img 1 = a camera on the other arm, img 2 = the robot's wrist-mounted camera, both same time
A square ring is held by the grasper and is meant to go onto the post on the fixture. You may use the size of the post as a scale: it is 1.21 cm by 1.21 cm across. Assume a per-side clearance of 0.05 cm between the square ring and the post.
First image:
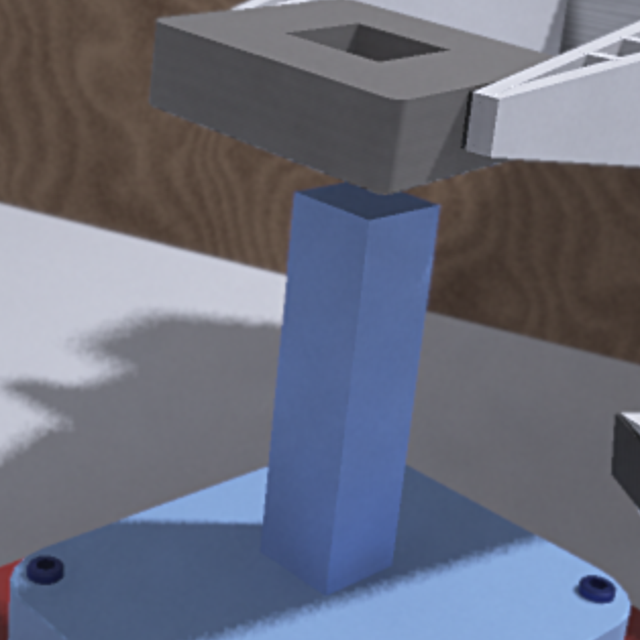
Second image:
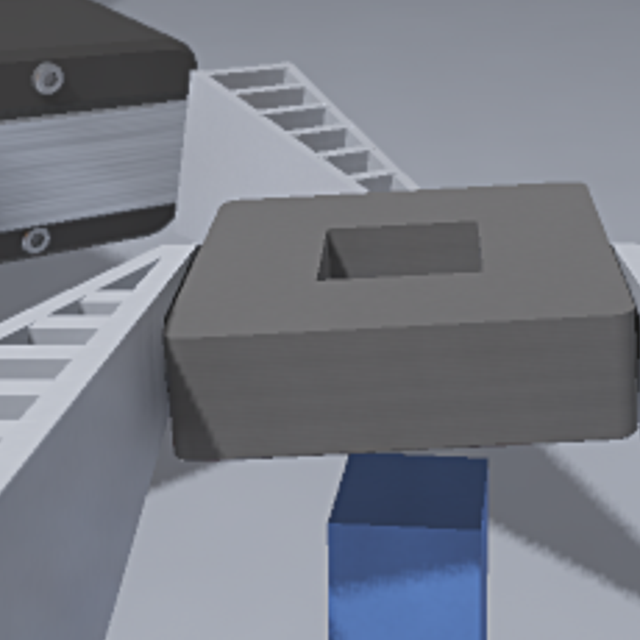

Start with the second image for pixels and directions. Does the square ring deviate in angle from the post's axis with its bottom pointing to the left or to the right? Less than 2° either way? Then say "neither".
Right
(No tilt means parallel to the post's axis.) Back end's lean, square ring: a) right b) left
b
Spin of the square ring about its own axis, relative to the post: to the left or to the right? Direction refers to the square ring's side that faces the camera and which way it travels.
Right
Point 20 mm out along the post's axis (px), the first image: x=386, y=30
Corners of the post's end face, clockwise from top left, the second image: x=349, y=451, x=488, y=457, x=480, y=530, x=327, y=523
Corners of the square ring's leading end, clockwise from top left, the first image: x=142, y=104, x=334, y=71, x=564, y=146, x=383, y=197
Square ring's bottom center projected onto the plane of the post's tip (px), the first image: x=346, y=205
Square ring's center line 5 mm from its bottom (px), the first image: x=361, y=82
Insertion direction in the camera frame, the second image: [0.00, 0.98, 0.20]
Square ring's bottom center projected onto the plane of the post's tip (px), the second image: x=408, y=464
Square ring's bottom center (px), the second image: x=407, y=359
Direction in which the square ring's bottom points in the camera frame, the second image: [0.06, 0.98, 0.19]
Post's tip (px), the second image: x=411, y=489
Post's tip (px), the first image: x=367, y=198
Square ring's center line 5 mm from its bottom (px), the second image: x=404, y=303
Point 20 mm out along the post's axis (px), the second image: x=411, y=258
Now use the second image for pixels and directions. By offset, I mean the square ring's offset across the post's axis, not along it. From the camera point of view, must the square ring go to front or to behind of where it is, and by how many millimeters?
To front, 4 mm
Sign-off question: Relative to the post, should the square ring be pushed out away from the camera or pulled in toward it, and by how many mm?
In toward the camera, 4 mm
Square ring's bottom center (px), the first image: x=355, y=125
